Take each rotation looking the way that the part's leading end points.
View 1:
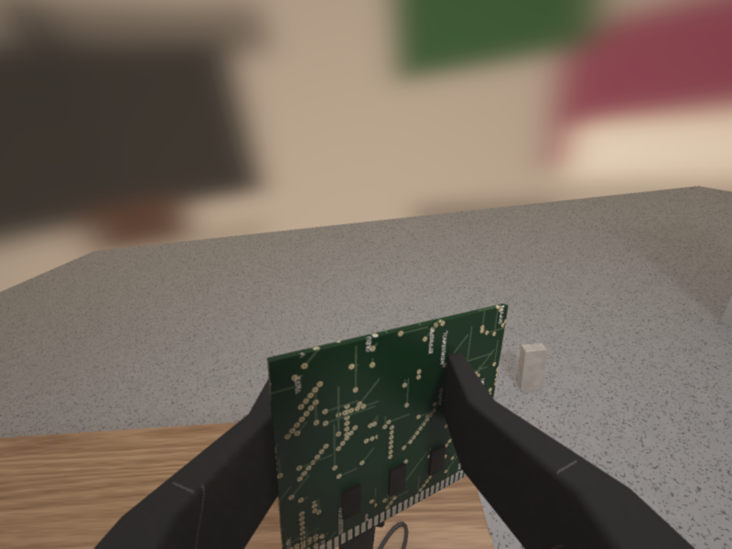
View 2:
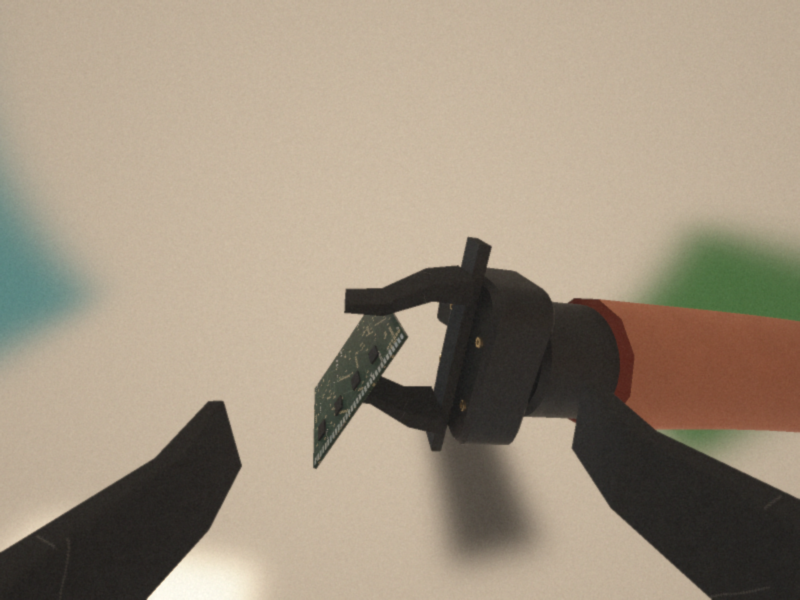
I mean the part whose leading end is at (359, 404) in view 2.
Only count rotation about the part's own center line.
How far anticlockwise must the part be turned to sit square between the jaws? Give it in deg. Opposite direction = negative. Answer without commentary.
-27
